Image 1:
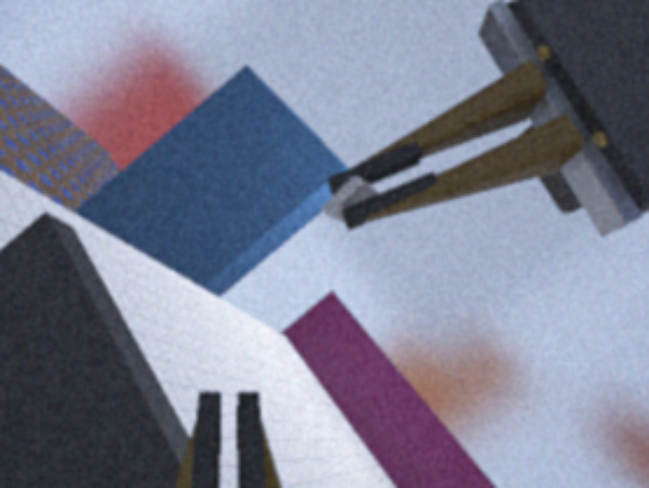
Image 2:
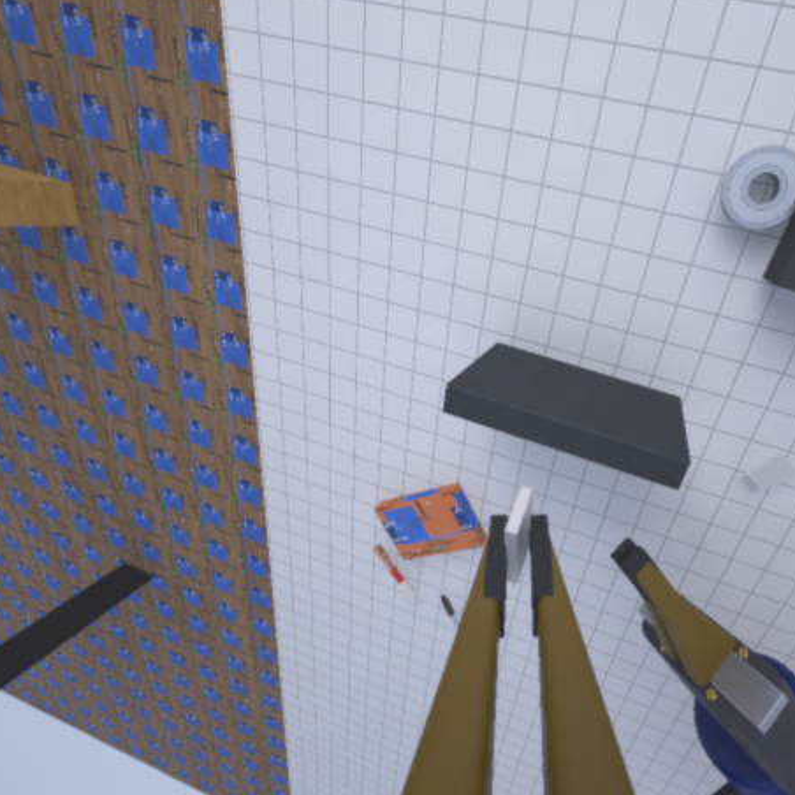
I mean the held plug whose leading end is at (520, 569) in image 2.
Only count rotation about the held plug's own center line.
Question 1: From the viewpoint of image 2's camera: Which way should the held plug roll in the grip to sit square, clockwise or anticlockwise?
Anticlockwise
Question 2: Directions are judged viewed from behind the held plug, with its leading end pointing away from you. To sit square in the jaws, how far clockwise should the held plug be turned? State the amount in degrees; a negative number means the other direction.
-17
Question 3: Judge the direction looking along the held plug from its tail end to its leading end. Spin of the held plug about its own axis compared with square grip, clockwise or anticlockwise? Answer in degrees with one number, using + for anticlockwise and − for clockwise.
-17
